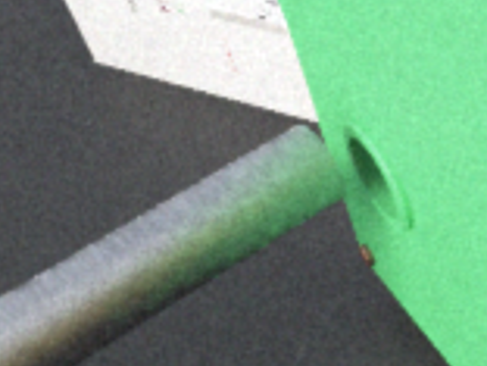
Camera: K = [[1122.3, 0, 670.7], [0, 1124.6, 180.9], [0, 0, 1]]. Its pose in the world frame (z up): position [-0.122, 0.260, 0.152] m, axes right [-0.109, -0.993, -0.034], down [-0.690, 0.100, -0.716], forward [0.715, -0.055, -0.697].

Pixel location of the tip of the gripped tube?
(321, 161)
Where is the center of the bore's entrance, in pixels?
(373, 178)
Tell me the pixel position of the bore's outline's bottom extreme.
(395, 219)
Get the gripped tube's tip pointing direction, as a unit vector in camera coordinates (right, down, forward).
[0.69, -0.52, 0.50]
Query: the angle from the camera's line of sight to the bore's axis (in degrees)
78
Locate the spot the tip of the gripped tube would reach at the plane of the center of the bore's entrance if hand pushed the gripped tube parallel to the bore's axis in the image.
(356, 144)
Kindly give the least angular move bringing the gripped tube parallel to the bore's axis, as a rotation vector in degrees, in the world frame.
[0, 0, -8]
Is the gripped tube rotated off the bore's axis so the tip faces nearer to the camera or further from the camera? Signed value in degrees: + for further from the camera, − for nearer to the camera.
+6
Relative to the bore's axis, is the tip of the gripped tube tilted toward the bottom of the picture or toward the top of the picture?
up
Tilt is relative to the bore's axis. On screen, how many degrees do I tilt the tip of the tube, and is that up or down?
5°, down
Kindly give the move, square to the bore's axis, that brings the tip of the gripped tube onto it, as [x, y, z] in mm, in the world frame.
[-2.6, -1.6, -4.3]
